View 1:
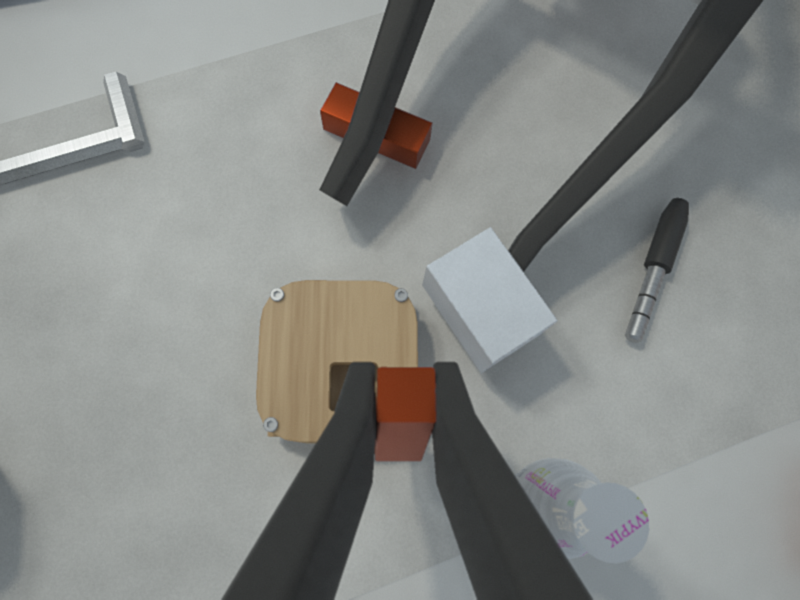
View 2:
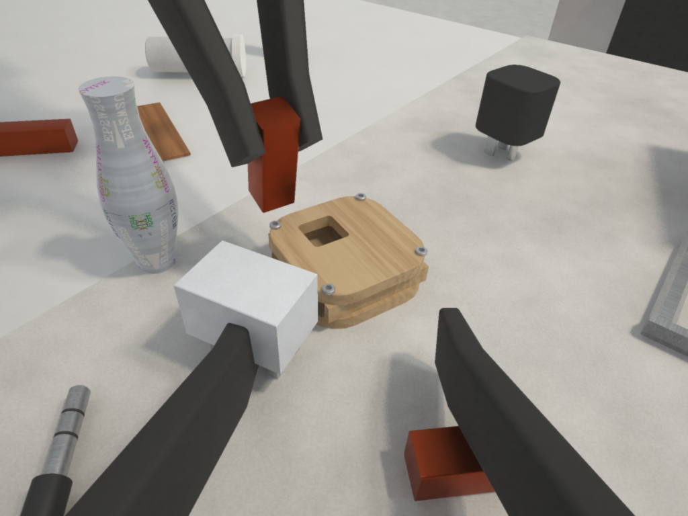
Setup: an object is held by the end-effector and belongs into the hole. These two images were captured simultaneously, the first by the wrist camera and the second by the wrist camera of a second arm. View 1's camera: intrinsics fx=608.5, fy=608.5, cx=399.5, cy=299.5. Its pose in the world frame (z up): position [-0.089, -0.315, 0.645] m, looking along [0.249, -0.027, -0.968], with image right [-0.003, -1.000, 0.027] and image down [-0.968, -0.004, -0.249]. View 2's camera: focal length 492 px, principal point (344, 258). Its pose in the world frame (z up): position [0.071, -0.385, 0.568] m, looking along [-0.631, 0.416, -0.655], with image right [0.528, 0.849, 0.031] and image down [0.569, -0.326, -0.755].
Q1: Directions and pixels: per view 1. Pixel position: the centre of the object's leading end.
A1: (398, 437)
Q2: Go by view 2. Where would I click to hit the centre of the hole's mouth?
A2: (323, 230)
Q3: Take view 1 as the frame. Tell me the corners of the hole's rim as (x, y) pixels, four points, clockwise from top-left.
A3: (329, 361), (378, 362), (378, 411), (328, 411)
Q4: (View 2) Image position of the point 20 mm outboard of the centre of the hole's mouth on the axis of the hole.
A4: (323, 189)
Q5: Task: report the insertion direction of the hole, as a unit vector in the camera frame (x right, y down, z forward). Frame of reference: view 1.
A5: [-0.03, 0.25, 0.97]
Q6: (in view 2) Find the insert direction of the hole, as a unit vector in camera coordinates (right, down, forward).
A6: [-0.03, 0.76, 0.65]
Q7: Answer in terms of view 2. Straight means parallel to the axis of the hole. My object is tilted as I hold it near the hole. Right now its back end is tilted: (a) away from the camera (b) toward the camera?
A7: b
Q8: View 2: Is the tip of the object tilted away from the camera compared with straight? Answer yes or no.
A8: yes
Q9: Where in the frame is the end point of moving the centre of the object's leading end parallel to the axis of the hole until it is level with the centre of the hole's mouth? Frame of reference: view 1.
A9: (397, 439)
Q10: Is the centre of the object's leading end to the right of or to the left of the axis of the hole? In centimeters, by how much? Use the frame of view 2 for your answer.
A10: Left, 2.04 cm
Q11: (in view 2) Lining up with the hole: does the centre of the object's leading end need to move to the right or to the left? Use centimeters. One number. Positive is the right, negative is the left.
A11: 2.04
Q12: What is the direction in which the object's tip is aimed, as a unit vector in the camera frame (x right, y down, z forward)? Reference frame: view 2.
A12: [-0.13, 0.60, 0.79]
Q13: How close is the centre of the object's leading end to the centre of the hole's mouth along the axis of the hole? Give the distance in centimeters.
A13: 1.18 cm
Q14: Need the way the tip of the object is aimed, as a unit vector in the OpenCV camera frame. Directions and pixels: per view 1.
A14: [-0.05, 0.46, 0.88]
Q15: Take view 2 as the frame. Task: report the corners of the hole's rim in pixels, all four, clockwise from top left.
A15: (296, 226), (330, 214), (350, 235), (315, 248)
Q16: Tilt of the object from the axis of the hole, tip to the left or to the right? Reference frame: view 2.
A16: Left
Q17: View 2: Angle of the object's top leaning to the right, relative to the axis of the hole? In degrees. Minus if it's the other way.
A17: 4
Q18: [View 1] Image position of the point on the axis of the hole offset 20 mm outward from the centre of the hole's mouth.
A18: (350, 379)
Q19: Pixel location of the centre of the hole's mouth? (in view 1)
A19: (353, 386)
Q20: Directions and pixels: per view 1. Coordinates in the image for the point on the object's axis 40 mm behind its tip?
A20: (406, 394)
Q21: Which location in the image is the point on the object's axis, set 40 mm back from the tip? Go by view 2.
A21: (272, 113)
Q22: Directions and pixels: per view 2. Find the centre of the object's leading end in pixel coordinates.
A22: (271, 195)
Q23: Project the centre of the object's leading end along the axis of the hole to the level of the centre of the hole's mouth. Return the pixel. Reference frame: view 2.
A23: (273, 219)
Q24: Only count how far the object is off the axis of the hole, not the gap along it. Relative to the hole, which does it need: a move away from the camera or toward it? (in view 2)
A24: toward
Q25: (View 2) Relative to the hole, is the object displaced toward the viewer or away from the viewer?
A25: Away from the viewer
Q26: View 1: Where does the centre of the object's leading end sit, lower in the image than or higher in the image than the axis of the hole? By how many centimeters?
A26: Lower, 1.68 cm
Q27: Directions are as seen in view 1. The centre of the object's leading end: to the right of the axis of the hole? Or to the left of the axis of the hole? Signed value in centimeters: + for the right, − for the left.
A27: 1.44
